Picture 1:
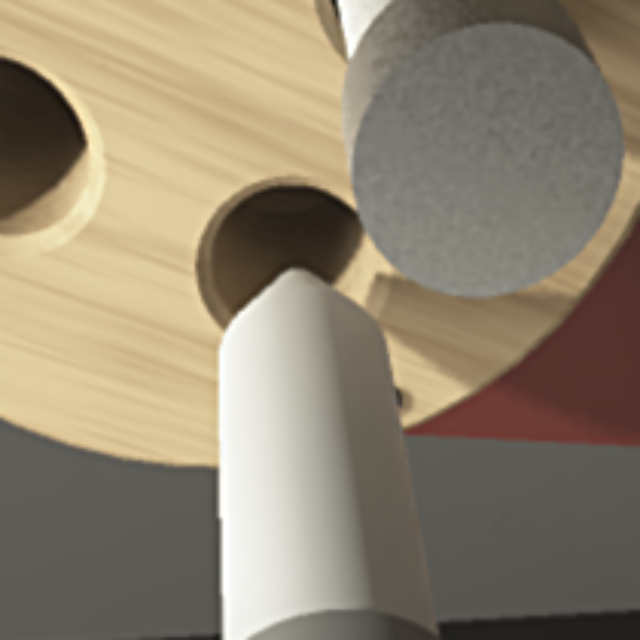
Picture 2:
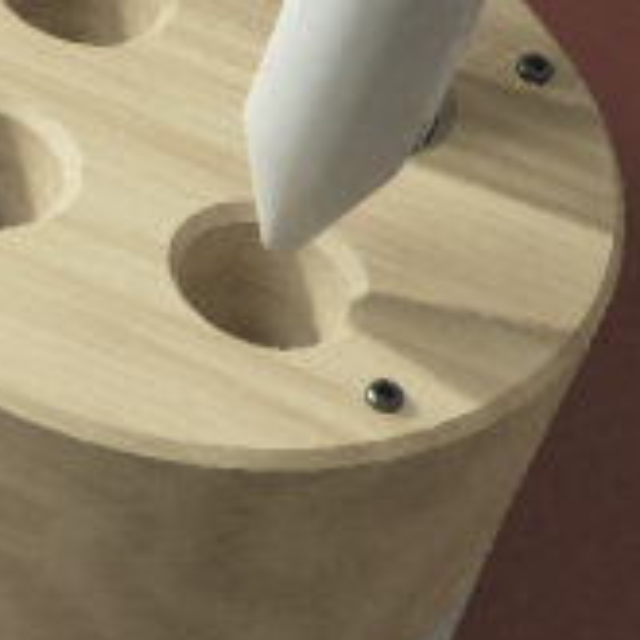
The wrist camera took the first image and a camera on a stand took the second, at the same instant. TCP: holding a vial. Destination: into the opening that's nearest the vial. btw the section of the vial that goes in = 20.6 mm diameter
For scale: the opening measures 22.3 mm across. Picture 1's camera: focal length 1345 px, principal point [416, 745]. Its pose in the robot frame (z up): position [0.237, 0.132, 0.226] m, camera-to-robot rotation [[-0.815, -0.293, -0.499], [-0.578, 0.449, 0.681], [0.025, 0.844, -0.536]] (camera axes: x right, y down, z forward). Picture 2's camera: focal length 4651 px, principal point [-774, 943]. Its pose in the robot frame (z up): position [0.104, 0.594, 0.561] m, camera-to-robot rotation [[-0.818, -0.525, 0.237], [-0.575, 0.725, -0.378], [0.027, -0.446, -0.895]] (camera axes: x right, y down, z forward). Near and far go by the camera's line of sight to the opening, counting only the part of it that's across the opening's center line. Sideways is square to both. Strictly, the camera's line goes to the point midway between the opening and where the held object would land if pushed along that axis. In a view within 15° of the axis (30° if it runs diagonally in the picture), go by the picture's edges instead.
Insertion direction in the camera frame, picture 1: [-0.11, -0.73, 0.67]
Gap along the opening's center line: 5.4 mm
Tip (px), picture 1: [297, 287]
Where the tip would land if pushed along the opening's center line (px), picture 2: [268, 270]
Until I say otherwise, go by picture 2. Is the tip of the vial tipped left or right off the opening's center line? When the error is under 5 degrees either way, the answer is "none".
none
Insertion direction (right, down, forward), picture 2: [-0.11, 0.59, 0.80]
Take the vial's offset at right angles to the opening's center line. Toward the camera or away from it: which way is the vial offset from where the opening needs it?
Away
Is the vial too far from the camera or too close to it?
Too far from the camera, by 0.8 mm.
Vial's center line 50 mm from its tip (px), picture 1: [321, 529]
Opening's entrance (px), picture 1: [294, 272]
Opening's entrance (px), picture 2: [268, 275]
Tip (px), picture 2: [281, 239]
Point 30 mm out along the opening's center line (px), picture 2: [341, 99]
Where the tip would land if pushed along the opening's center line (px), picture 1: [295, 266]
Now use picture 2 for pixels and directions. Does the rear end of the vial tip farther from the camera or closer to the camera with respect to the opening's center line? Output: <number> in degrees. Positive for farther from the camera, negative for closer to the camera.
-0.3
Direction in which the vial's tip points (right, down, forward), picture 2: [-0.11, 0.59, 0.80]
